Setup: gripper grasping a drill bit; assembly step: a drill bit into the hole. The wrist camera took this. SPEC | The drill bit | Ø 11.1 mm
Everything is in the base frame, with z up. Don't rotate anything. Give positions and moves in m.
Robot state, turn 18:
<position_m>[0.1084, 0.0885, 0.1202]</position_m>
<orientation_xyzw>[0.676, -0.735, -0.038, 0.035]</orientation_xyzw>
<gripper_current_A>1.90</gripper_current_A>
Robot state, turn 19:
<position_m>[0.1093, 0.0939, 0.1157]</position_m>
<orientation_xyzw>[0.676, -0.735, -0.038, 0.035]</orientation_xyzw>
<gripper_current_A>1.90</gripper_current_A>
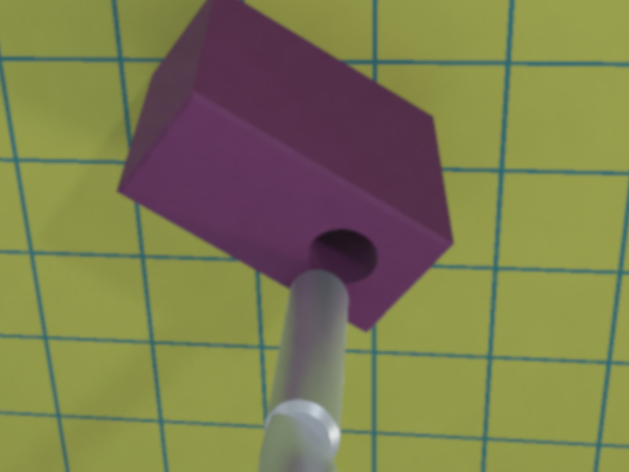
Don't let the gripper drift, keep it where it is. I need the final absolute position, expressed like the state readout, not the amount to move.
[0.1093, 0.0939, 0.1157]

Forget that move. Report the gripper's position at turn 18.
[0.1084, 0.0885, 0.1202]

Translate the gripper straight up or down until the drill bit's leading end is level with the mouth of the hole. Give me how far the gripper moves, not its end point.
[0.0000, 0.0000, -0.0014]
